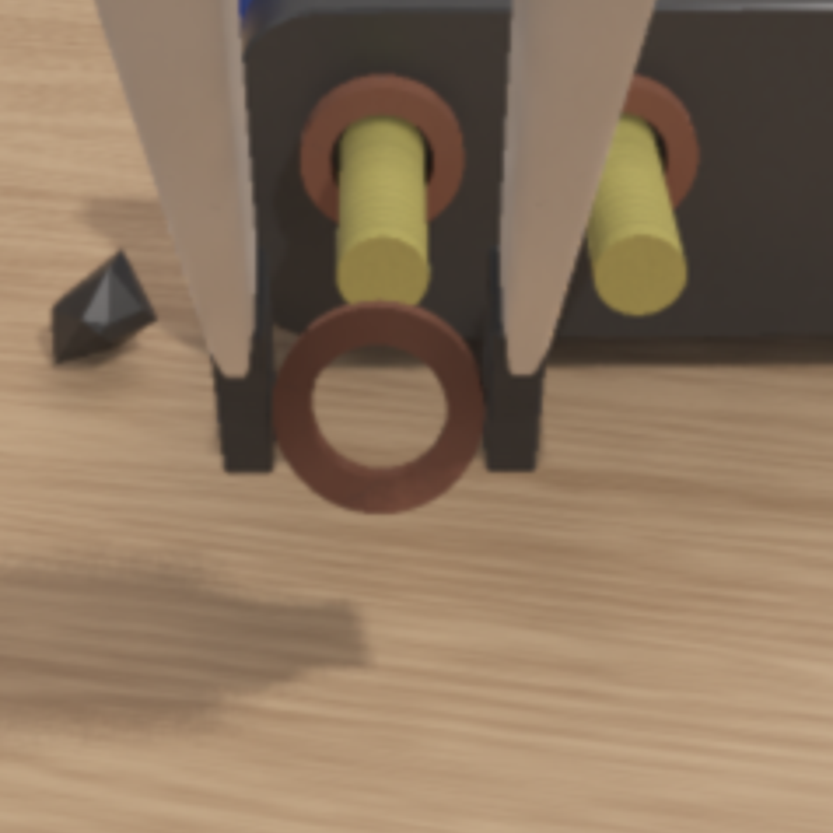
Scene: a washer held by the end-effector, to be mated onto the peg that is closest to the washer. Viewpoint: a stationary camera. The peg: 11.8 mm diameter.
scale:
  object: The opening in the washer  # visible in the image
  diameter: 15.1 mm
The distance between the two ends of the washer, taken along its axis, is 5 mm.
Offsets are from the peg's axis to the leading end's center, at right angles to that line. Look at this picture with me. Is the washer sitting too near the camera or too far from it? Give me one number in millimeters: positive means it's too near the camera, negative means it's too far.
+8 mm
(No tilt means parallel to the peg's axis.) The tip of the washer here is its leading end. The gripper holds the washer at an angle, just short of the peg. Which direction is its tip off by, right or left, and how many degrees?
Right, 4 degrees
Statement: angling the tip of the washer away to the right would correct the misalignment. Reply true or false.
false
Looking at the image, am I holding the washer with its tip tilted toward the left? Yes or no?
No
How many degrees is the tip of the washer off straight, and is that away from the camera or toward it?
19°, away from the camera
